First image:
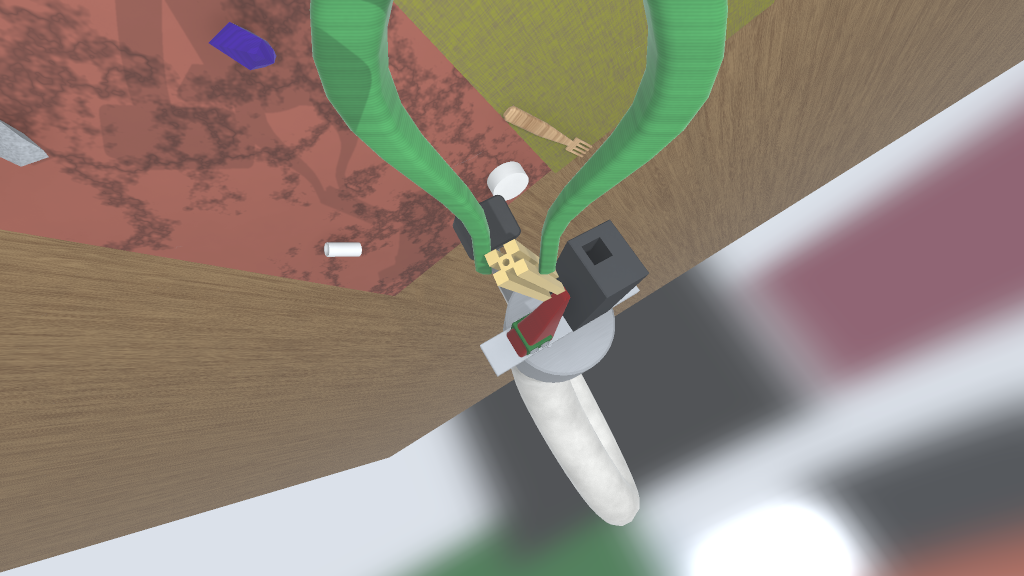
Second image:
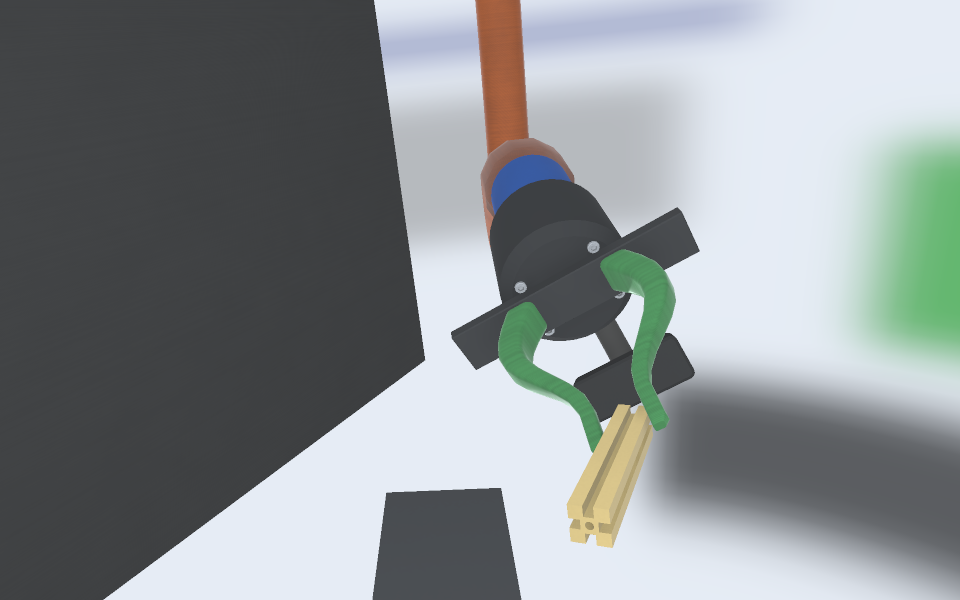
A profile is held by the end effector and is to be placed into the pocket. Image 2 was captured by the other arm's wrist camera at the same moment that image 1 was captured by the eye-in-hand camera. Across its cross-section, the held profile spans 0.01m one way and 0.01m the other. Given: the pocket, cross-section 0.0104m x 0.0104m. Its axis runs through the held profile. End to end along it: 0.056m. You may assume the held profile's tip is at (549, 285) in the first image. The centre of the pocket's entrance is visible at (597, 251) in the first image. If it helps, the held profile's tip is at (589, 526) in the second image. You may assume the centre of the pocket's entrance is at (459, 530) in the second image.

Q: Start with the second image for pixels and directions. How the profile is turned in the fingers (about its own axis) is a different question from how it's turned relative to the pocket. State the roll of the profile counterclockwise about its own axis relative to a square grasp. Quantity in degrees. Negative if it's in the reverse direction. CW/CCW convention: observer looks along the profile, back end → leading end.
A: 24
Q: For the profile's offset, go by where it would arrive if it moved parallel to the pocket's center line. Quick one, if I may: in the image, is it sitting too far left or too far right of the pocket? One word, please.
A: right
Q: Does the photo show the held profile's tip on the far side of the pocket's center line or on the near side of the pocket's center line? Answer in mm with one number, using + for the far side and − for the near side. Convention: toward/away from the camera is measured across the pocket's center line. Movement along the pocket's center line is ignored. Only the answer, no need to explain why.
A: 11
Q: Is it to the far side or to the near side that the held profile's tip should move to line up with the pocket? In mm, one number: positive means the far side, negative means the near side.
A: -11
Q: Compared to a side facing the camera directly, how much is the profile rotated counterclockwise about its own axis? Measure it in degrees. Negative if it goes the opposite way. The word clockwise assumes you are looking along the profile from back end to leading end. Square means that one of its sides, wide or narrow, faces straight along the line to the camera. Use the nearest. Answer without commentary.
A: -24
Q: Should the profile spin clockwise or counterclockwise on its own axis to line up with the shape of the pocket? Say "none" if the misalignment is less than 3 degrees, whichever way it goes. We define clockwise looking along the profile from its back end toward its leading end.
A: counterclockwise
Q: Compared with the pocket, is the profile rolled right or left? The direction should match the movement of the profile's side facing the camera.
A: left
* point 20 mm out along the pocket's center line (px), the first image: (612, 229)
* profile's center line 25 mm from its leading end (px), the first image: (533, 277)
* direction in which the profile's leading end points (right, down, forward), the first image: [0.30, 0.11, 0.95]
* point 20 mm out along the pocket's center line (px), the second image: (456, 479)
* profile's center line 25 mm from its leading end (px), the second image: (613, 471)
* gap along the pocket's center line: 6 mm
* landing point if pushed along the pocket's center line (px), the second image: (595, 542)
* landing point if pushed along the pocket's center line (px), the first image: (546, 290)
